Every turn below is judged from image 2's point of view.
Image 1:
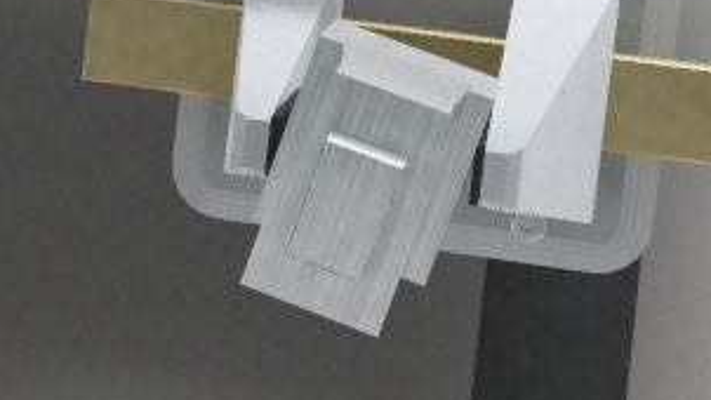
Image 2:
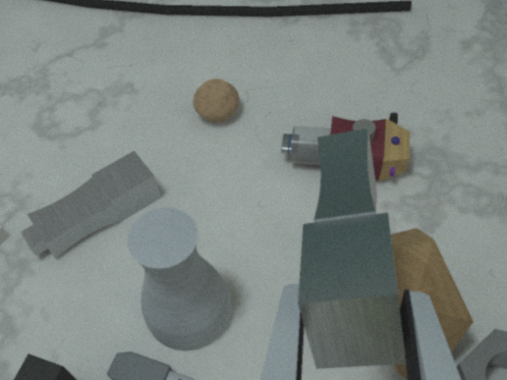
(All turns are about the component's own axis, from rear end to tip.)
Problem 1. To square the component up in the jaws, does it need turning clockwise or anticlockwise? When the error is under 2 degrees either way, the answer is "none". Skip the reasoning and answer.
clockwise
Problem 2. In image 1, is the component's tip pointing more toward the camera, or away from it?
toward
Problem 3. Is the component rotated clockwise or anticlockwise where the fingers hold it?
anticlockwise
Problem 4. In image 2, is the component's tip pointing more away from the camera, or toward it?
away
